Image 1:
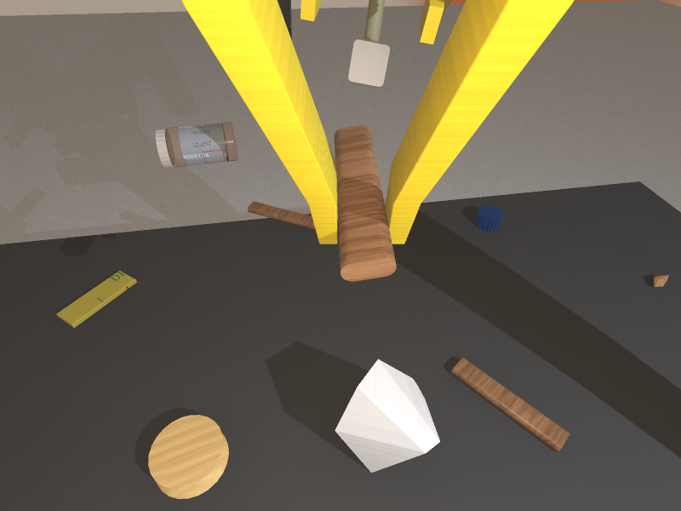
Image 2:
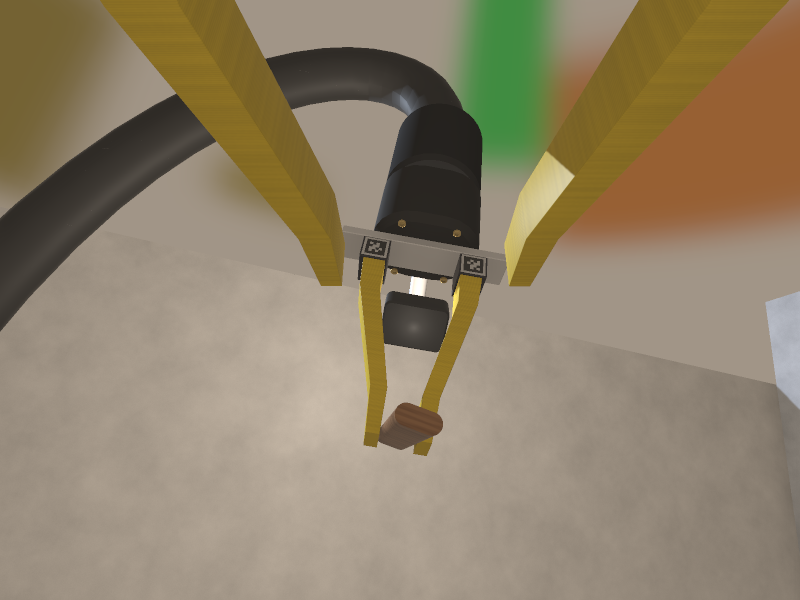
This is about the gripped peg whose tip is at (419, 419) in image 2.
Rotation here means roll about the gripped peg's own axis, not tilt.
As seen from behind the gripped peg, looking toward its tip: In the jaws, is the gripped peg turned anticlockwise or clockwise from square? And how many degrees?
anticlockwise, 10.1 degrees

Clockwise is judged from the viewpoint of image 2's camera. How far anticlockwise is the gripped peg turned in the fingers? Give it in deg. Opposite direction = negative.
-10.1

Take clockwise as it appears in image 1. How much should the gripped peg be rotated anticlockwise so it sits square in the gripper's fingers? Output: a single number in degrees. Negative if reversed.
-10.1

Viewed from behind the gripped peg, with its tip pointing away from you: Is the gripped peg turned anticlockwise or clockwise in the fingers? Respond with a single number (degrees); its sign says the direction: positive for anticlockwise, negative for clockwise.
10.1
